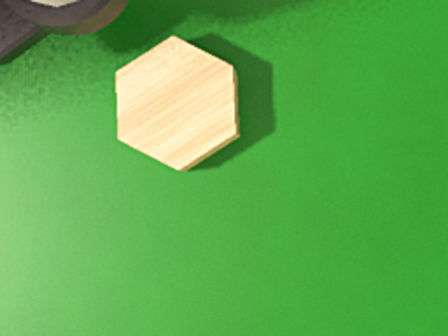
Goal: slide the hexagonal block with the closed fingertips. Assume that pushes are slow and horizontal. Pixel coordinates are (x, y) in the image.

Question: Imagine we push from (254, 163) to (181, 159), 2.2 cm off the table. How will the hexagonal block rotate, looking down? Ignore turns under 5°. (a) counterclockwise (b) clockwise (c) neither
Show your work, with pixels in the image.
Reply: In the image, it goes mostly left.
The center of mass is at (178, 104).
The push's line passes below the center of mass.
Pushing left, below the center of mass, turns it clockwise.
Answer: b
